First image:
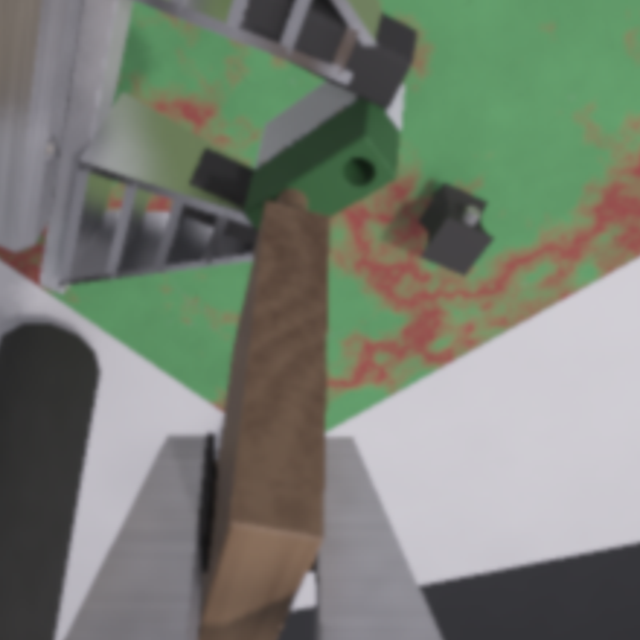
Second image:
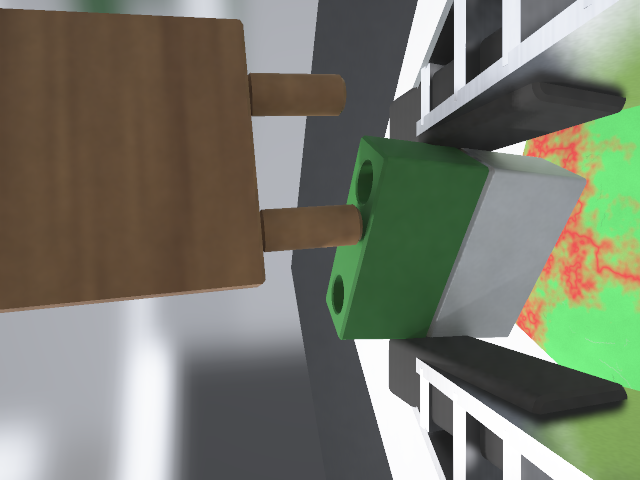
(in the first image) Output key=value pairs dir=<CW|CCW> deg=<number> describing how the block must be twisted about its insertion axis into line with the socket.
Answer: dir=CW deg=38
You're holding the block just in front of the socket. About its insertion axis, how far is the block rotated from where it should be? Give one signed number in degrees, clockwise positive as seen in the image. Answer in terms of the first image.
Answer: -38°
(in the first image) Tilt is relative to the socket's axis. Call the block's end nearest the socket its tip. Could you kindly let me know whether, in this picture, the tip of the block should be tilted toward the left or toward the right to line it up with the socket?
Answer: The tip should be tilted toward the right.
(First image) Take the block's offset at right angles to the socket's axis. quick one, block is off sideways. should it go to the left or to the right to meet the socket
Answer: to the right
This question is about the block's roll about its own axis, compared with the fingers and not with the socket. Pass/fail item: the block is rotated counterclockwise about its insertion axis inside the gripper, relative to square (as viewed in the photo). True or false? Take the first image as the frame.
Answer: False
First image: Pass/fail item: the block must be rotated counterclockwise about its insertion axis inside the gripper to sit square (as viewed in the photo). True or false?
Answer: True
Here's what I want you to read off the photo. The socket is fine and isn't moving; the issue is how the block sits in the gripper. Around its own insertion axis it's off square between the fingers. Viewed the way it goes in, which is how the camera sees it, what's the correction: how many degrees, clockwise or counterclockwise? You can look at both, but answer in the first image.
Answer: 12 degrees counterclockwise
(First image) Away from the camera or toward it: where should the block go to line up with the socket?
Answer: Toward it
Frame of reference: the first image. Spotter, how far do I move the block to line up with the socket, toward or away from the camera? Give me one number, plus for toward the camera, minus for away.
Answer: +10.8 mm
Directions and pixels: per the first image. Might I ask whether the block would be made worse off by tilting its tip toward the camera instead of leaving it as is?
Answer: No
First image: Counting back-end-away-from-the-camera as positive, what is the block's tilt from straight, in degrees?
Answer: -7 degrees
